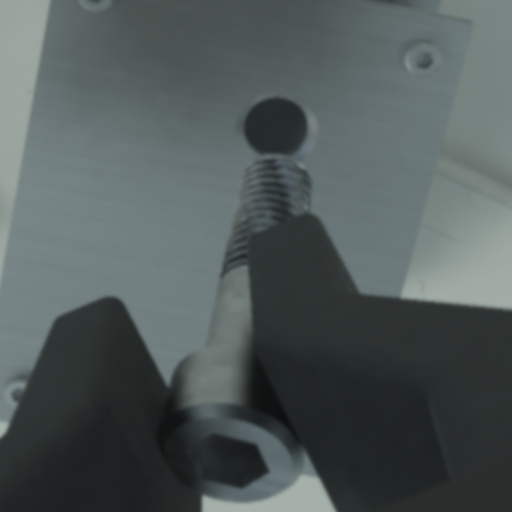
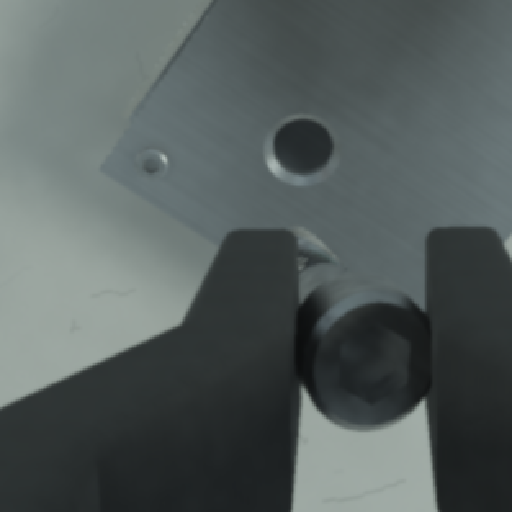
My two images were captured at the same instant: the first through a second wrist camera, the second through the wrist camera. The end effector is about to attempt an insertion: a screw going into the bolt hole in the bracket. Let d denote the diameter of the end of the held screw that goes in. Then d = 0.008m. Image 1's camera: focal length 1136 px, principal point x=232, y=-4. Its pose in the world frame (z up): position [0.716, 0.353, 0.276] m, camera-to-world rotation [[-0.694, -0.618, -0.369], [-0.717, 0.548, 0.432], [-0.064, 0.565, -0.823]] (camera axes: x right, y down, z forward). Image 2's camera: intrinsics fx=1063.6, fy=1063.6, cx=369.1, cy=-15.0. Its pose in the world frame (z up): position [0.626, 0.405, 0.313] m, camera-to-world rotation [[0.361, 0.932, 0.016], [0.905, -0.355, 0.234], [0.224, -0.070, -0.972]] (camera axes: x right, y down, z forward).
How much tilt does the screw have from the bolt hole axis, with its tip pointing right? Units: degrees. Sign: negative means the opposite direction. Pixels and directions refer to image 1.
11

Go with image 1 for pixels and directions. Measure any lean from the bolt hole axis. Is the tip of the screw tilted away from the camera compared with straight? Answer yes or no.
no

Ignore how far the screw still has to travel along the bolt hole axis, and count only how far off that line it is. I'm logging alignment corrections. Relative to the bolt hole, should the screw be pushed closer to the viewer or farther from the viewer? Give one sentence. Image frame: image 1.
It should be pushed farther from the viewer.
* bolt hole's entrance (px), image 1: x=276, y=131
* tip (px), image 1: x=277, y=180
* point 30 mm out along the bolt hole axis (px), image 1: x=290, y=231
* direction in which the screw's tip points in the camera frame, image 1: [0.15, -0.52, 0.84]
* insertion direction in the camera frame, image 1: [-0.01, -0.23, 0.97]
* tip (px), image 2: x=290, y=258
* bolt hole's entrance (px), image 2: x=302, y=150
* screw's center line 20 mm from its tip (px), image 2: x=331, y=309
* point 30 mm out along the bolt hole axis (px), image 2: x=289, y=252
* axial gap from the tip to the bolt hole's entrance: 24.6 mm
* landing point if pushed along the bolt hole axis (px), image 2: x=300, y=174
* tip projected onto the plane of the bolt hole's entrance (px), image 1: x=267, y=106
